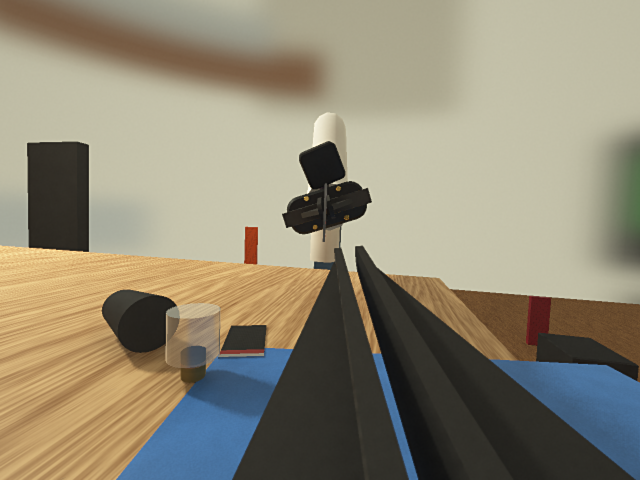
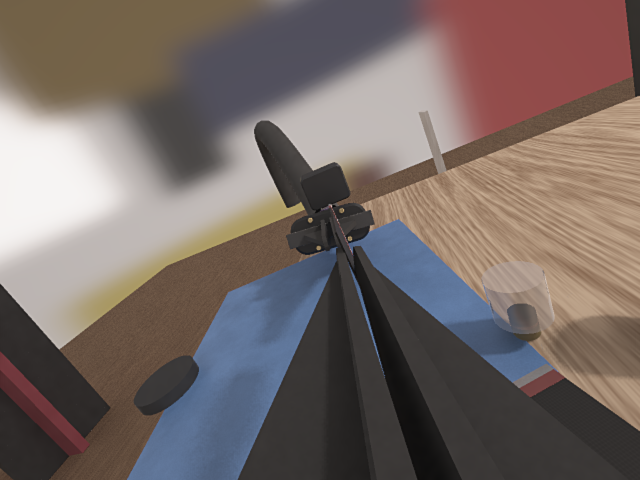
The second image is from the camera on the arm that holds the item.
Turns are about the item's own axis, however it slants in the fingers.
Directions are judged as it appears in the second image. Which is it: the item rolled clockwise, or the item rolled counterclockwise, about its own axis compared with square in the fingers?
Counterclockwise
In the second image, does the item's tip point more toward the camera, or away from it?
Away
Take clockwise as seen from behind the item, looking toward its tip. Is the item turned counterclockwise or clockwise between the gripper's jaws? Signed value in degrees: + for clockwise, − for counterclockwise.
-19
